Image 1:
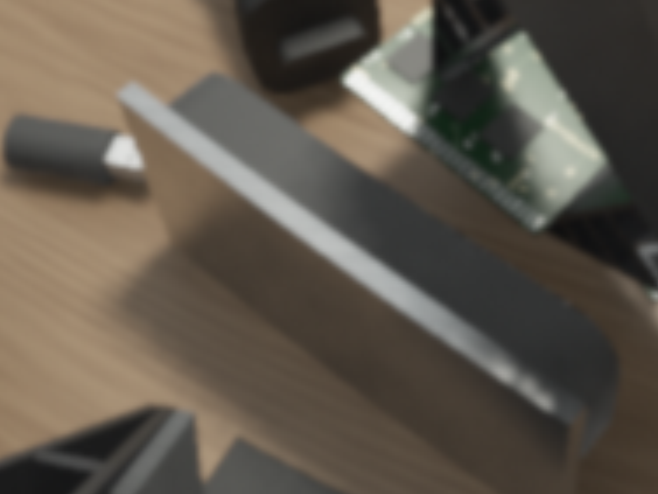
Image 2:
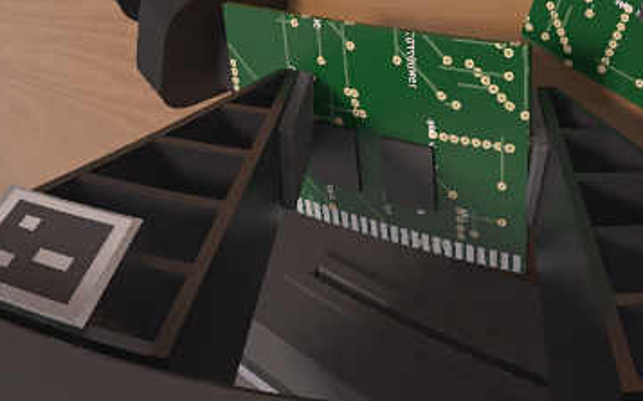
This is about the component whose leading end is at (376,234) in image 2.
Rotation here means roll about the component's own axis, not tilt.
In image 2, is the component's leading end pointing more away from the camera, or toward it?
Away
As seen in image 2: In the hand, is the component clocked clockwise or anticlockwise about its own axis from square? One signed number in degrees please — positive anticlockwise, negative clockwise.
-25.7
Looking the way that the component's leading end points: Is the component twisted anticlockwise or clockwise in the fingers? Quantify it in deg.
25.7° clockwise
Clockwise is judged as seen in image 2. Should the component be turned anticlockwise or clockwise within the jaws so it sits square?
Anticlockwise
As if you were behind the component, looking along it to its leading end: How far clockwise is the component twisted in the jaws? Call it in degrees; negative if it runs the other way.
25.7
